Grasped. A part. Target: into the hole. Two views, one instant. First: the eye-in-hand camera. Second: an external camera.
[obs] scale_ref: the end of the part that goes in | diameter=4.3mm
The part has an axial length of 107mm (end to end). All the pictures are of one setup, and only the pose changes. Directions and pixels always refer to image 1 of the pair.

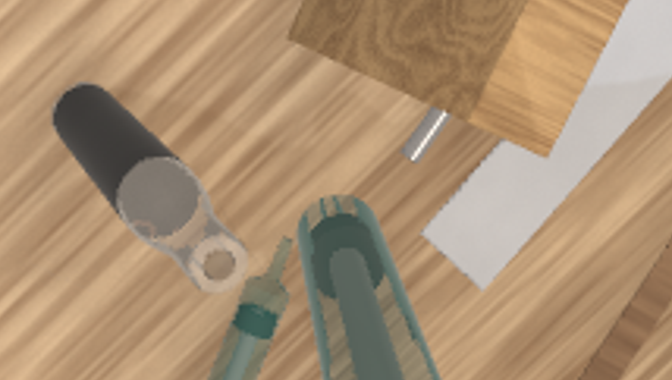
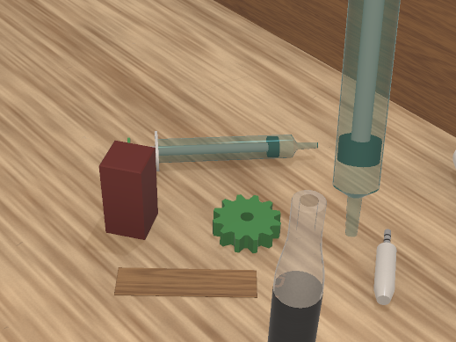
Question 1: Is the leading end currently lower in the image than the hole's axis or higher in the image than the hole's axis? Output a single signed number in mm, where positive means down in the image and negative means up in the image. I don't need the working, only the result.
-10.2
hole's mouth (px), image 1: (219, 265)
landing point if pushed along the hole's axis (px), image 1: (321, 198)
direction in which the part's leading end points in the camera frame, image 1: [0.00, -0.39, 0.92]
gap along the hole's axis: 3.5 mm

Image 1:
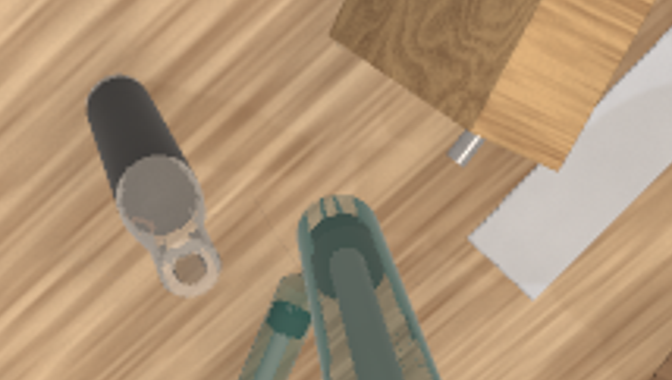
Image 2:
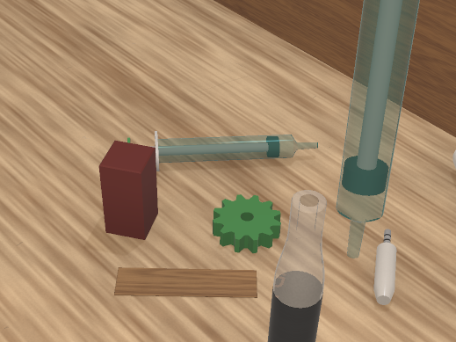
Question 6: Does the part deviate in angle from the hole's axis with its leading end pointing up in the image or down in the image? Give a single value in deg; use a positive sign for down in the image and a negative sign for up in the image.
1.3
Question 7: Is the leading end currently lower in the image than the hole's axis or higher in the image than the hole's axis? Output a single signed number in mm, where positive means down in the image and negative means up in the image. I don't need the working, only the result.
-10.3
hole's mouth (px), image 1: (190, 269)
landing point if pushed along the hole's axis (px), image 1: (328, 203)
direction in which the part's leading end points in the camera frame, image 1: [0.00, -0.39, 0.92]
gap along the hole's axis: 0.5 mm
